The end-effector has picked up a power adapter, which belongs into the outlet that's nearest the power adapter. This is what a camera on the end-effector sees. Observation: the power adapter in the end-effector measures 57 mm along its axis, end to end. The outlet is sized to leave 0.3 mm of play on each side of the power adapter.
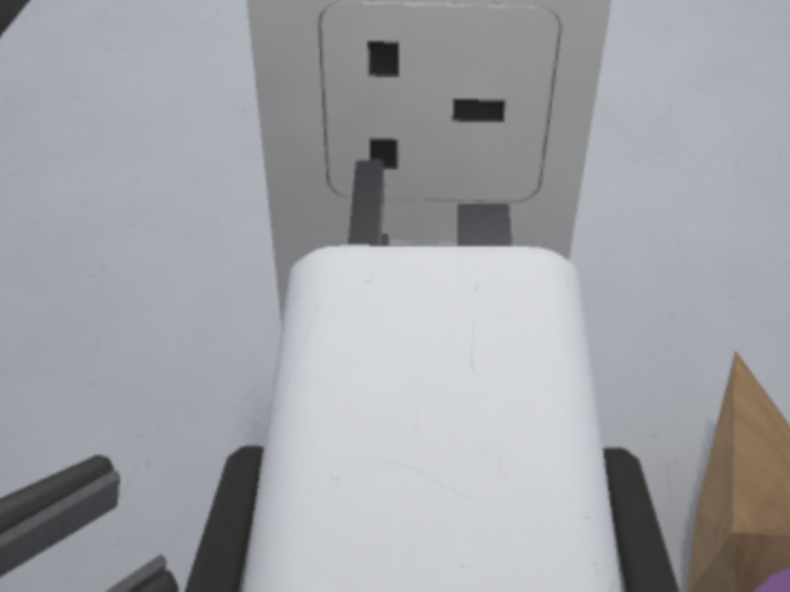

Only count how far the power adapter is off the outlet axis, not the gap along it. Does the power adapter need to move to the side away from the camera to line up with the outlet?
No
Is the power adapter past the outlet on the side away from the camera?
Yes
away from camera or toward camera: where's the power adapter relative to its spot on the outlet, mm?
away from camera, 2 mm
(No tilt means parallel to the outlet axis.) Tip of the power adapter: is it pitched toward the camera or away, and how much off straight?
Toward, 13°
